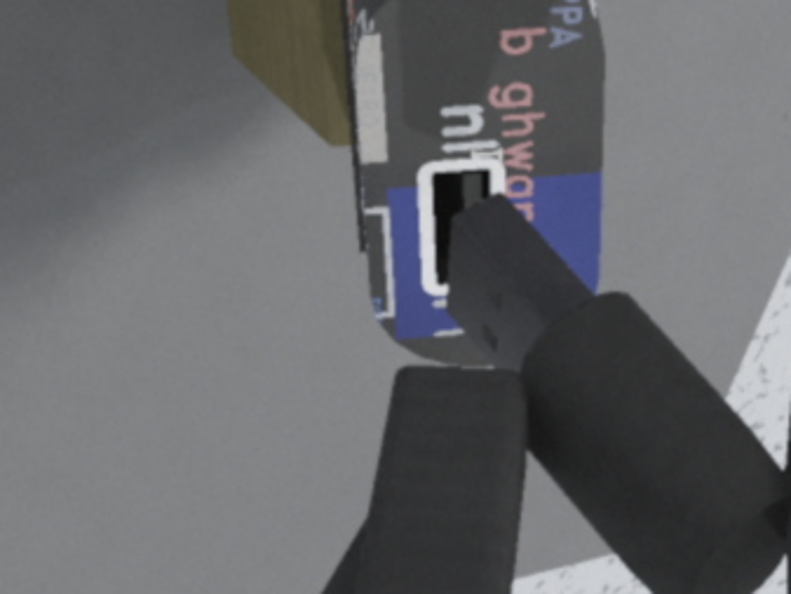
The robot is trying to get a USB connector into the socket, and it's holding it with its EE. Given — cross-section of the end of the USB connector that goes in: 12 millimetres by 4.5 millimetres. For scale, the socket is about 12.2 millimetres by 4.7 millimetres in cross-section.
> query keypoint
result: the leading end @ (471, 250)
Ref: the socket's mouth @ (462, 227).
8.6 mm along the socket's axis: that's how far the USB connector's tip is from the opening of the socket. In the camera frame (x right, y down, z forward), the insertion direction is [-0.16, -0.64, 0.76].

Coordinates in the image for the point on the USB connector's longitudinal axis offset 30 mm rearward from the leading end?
(729, 546)

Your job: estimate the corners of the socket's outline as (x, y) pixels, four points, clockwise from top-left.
(430, 171), (491, 166), (493, 281), (435, 286)

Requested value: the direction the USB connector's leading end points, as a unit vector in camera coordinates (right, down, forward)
[-0.62, -0.65, 0.44]

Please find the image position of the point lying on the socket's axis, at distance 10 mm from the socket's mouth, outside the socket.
(474, 316)

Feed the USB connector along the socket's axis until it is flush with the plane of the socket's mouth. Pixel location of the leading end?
(460, 175)

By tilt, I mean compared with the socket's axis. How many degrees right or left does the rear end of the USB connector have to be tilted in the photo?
29° left.

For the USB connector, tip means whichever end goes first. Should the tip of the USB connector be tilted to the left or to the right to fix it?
The tip should be tilted to the right.

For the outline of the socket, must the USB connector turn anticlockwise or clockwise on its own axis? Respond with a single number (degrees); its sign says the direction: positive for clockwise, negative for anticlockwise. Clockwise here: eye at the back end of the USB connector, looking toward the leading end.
0

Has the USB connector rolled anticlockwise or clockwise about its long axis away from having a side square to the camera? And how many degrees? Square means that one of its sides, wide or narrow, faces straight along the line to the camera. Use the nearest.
clockwise, 25°

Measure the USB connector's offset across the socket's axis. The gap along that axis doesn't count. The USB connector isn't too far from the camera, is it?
No, it isn't.

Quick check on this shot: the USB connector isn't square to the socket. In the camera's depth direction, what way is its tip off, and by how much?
Toward the camera, 15°
